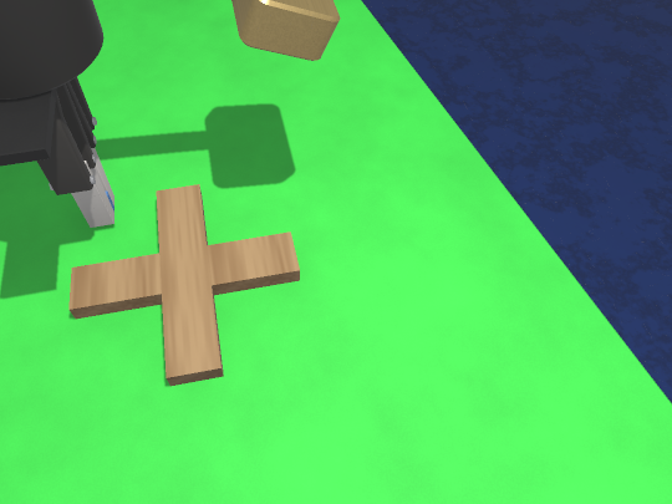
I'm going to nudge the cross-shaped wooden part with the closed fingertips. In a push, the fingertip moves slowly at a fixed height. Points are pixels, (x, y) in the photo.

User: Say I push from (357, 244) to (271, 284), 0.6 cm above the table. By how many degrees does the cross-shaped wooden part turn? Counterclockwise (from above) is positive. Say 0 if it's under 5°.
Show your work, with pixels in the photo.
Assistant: In the photo, it goes mostly left.
The center of mass is at (186, 274).
The push's line passes below the center of mass.
Pushing left, below the center of mass, turns it clockwise.
Answer: -6
